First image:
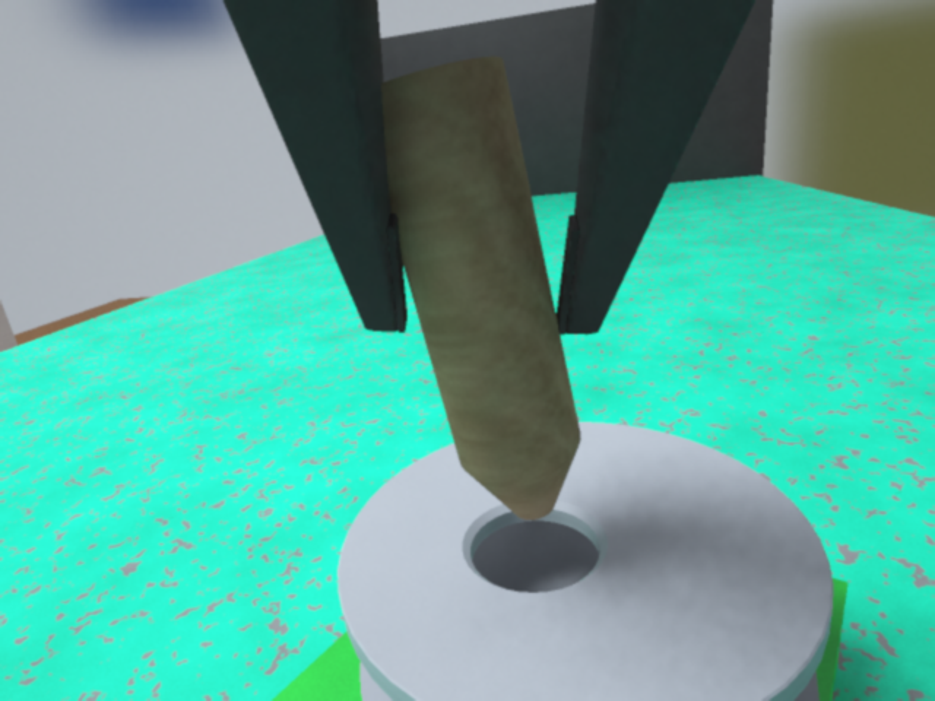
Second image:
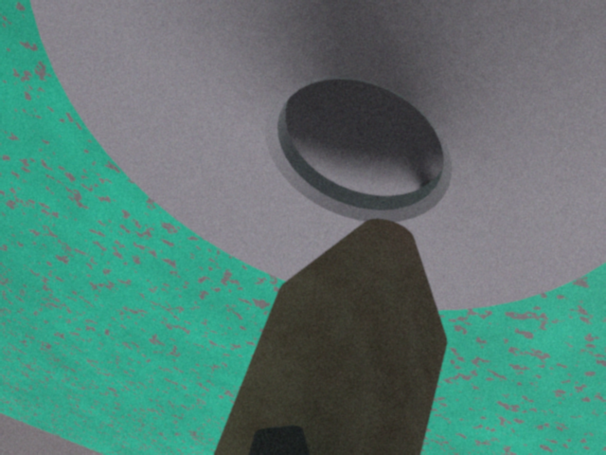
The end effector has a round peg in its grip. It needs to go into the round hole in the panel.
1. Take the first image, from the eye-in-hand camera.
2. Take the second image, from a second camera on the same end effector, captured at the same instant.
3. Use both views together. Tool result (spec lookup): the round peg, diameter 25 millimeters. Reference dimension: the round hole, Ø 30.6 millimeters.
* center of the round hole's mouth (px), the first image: (533, 540)
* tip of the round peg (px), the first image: (534, 507)
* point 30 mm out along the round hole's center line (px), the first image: (524, 426)
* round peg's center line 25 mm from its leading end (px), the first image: (508, 401)
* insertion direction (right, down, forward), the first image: [0.11, 0.94, 0.33]
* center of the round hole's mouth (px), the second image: (354, 157)
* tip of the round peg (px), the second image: (387, 234)
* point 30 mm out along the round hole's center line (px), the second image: (294, 293)
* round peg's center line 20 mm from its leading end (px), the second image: (349, 352)
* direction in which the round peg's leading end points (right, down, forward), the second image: [0.33, -0.82, 0.47]
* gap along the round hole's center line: 16 mm
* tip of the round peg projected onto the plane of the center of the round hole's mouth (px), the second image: (413, 162)
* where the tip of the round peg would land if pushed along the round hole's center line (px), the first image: (539, 570)
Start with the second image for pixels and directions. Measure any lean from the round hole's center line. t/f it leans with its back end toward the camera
false
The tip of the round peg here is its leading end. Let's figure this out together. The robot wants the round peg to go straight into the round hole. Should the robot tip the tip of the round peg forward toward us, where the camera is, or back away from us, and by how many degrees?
Back away from us, 7.6 degrees.
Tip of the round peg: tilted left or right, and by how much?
Left by 2.3°
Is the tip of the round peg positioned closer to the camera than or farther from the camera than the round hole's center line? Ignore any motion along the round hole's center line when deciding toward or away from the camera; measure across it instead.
closer
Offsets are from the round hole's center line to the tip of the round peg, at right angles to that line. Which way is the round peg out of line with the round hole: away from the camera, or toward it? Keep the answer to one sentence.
It is out of line toward the camera.
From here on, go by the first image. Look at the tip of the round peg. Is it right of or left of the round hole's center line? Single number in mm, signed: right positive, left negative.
1
